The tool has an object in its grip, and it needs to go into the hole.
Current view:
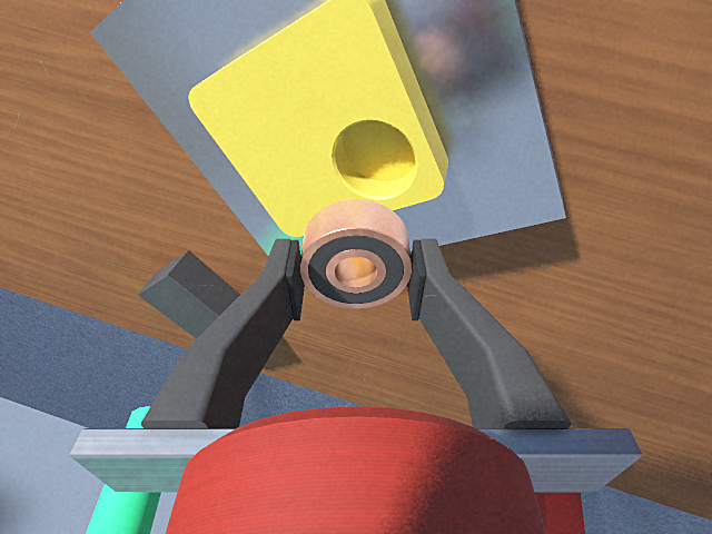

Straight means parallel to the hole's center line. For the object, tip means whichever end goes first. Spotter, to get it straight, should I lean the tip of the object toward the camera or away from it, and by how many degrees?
Toward the camera, 6°
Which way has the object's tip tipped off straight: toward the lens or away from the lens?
Away from the lens, by 6°.
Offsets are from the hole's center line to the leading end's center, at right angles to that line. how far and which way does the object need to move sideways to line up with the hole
6.2 mm left
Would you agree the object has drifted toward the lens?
Yes
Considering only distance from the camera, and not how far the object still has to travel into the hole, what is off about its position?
It is too close to the camera
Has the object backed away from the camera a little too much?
No
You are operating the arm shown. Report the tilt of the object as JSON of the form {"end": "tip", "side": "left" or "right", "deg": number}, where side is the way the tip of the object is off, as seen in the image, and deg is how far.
{"end": "tip", "side": "left", "deg": 14}
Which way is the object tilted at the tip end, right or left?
Left
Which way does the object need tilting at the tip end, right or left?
Right
